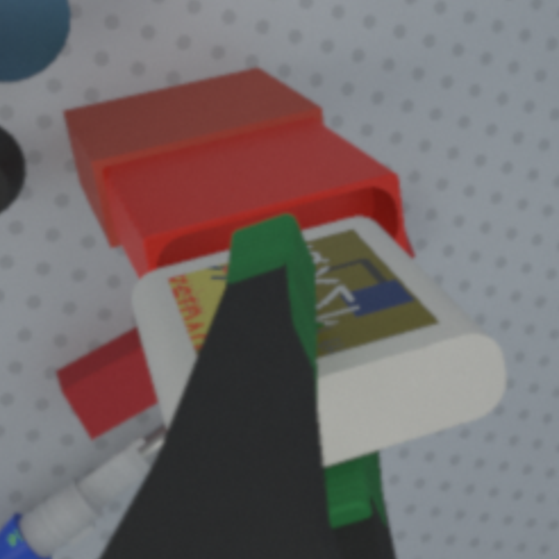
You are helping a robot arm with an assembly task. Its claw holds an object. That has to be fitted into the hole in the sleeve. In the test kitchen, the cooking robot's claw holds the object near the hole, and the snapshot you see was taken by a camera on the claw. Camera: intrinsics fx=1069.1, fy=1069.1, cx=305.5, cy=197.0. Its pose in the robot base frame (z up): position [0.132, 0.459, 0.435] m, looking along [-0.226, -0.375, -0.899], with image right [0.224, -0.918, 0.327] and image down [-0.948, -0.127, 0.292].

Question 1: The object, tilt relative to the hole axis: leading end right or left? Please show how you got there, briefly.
Leading end at [262, 277]
30 mm back along its center line: [307, 352]
If it were straight, that would be at [322, 351]
The difference has a component of 14.2 px left
At about 6.57 px/mm, that's 14.2 / 6.57 = 2.2 mm
Its rear end leans asin(2.2 / 30) = 4° that way, so its leading end points right
Answer: right
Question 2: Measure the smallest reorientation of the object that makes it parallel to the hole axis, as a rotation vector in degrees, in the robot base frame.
[4, 1, 0]
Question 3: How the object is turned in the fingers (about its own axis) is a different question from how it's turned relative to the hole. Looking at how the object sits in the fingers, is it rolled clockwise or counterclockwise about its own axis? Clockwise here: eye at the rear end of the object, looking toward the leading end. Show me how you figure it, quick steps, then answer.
Across its leading end, its midline runs from [133, 312] to [384, 243]
Square in the fingers, that would run from [142, 335] to [378, 220]
So it's rolled about 12° clockwise
Answer: clockwise
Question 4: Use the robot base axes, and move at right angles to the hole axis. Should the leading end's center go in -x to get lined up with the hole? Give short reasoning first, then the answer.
Move right ≈ 6.5 mm, along [0.24, -0.97, 0.00]
Move down in the image ≈ -1.5 mm, along [-0.97, -0.24, 0.00]
x: 6.5 × 0.24 + -1.5 × -0.97 = 3.0 mm
Answer: no
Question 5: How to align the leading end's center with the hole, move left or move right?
right
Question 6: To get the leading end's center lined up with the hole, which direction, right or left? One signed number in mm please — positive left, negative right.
-6.5
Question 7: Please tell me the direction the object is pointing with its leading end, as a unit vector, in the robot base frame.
[0.01, -0.07, -1.00]
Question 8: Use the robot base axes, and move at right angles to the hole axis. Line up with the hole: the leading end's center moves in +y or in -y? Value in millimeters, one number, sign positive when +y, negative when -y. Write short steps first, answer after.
Move right ≈ 6.5 mm, along [0.24, -0.97, 0.00]
Move down in the image ≈ -1.5 mm, along [-0.97, -0.24, 0.00]
y: 6.5 × -0.97 + -1.5 × -0.24 = -5.9 mm
Answer: -5.9
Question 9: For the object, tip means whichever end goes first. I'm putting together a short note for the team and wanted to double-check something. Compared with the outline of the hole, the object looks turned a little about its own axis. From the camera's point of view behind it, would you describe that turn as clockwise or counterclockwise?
Counterclockwise
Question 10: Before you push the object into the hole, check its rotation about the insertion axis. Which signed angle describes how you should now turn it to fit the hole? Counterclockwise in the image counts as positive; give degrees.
-2°
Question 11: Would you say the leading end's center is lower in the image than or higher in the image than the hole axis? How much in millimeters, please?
lower, 1.5 mm
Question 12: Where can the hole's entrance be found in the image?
[281, 246]
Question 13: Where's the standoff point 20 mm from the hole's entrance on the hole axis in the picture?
[319, 287]
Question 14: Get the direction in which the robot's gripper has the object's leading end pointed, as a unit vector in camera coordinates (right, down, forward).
[-0.26, -0.29, 0.92]
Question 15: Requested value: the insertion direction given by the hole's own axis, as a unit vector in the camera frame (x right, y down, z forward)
[-0.33, -0.29, 0.90]
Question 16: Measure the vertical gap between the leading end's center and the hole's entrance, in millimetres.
9.3 mm
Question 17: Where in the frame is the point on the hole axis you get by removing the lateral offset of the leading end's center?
[298, 264]
